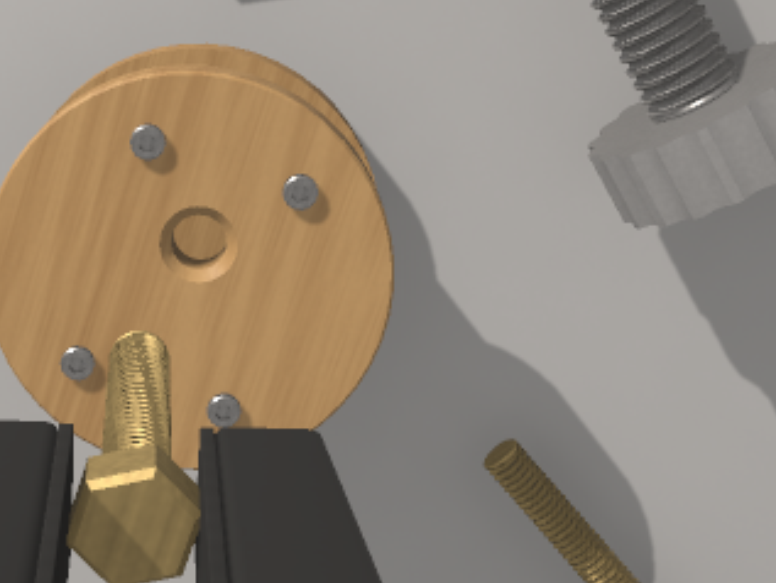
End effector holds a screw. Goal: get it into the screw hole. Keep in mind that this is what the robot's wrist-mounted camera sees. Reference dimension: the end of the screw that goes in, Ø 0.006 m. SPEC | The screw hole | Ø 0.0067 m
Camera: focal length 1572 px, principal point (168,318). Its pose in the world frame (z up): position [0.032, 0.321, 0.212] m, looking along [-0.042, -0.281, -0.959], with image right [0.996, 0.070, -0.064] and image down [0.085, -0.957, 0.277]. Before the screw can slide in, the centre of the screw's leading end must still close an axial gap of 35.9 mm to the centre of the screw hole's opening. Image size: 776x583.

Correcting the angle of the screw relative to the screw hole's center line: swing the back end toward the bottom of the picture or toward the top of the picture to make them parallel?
up
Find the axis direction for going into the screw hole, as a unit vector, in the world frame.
[0.00, 0.00, -1.00]
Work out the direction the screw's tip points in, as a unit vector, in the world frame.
[-0.07, 0.04, -1.00]
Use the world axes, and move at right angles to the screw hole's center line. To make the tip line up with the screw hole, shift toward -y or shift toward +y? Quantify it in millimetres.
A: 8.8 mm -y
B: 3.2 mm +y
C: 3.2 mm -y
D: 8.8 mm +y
B
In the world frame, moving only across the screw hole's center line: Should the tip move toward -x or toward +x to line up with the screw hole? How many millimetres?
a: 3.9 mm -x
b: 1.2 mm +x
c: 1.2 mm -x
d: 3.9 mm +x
d
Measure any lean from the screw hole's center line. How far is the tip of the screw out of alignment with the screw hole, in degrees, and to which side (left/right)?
4.1 degrees, left
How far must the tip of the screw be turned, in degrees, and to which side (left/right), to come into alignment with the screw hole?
4.1 degrees, right
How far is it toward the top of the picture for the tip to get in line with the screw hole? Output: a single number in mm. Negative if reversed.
+2.9
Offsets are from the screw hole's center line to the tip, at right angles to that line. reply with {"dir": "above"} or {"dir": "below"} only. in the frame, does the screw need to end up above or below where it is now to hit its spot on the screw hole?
{"dir": "above"}
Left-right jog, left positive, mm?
-4.1 mm
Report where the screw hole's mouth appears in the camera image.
(198,244)
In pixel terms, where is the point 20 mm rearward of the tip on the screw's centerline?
(137,437)
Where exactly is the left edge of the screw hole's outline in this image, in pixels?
(170,244)
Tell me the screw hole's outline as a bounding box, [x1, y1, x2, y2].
[170, 217, 226, 271]
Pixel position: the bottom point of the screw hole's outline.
(198,271)
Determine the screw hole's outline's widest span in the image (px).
56
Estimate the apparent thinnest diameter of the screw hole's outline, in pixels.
54
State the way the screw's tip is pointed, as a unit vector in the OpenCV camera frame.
[-0.01, -0.32, 0.95]
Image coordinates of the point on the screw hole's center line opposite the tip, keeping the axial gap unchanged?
(181,329)
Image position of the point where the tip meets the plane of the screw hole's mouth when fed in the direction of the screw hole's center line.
(163,267)
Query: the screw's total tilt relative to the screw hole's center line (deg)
4.9
